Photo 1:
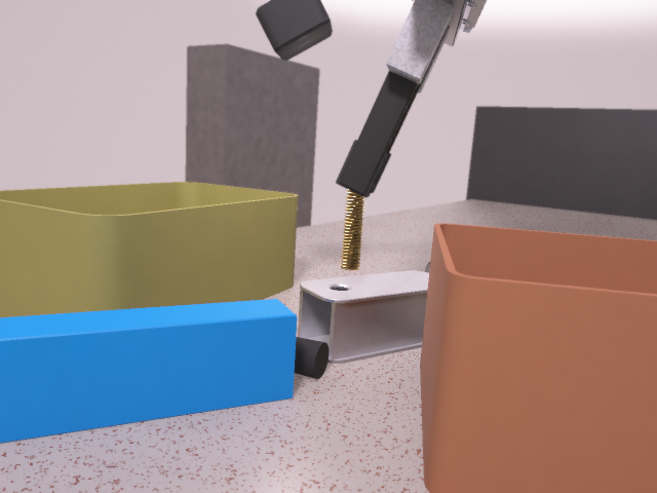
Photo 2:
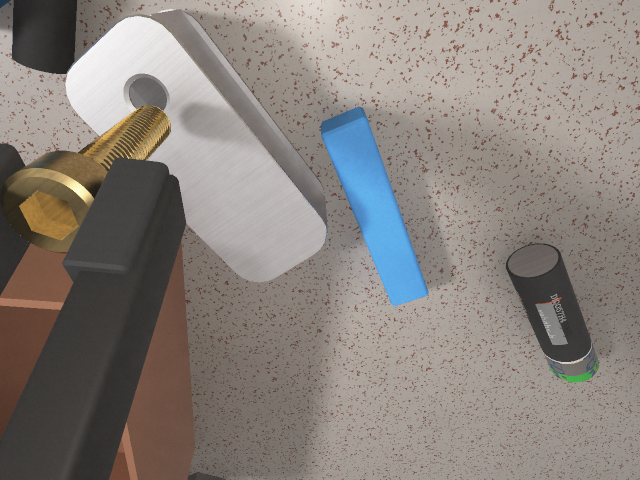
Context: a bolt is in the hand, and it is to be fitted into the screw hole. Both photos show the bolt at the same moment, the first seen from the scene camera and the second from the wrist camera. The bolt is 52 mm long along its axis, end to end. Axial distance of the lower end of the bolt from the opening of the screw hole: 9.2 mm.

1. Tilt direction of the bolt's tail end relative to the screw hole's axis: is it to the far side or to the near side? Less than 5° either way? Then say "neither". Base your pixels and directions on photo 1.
neither
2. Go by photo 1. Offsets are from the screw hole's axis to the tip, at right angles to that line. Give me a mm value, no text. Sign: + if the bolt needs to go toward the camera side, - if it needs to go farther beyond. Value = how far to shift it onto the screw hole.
3.6
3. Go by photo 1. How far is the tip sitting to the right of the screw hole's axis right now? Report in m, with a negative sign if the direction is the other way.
0.0046
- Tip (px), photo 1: [349, 268]
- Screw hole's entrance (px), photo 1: [339, 287]
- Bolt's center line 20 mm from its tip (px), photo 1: [353, 229]
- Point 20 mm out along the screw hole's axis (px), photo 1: [342, 248]
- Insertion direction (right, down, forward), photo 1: [-0.06, 0.98, 0.19]
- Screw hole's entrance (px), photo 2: [146, 97]
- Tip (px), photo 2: [152, 123]
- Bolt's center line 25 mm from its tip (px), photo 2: [115, 157]
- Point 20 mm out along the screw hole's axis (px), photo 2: [118, 116]
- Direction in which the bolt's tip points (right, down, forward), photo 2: [-0.02, -0.52, 0.85]
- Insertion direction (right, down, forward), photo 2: [-0.02, -0.51, 0.86]
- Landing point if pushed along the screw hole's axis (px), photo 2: [163, 114]
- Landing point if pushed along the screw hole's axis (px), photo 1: [348, 286]
